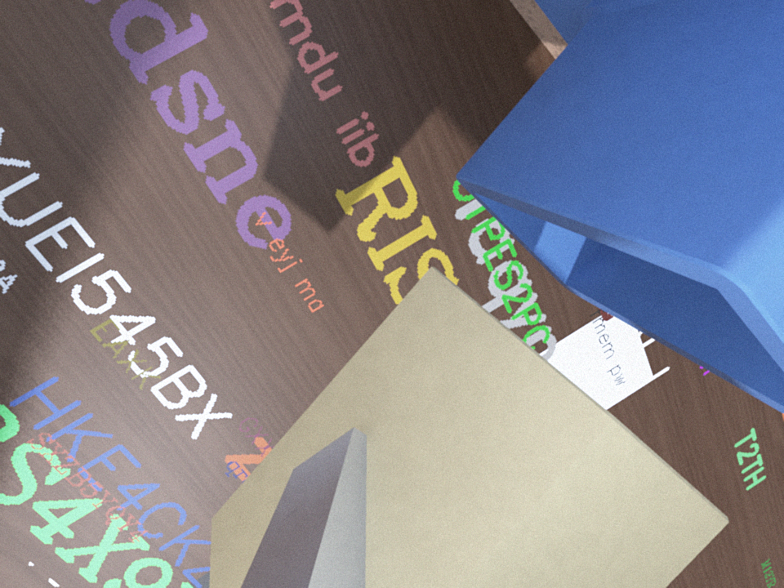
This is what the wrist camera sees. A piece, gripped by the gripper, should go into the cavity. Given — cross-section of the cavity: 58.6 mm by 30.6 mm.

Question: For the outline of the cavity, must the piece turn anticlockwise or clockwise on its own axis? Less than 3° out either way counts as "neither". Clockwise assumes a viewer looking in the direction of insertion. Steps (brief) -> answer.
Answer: Across its leading end, its midline runs from (495, 317) to (594, 405)
Matched to the cavity, that would run from (495, 317) to (594, 405)
So it's rolled about 0°
Final answer: neither

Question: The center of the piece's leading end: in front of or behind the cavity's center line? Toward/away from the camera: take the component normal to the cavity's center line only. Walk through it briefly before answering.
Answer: Leading end at (548, 364), cavity at (612, 285)
Gap along the axis ≈ 15.9 mm
Pushed straight in, it lands at (620, 285)
Its miss has a component of 5.1 px toward the viewer
Scale that way ≈ 1.25 px/mm
Offset = 5.1 / 1.25 = 4.1 mm
Final answer: In front
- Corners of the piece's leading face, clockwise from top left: (432, 265), (615, 417), (731, 520), (516, 338)
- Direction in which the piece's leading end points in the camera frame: [0.65, -0.75, -0.08]
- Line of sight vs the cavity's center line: 80°
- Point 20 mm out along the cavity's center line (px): (527, 379)
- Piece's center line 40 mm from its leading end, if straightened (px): (377, 553)
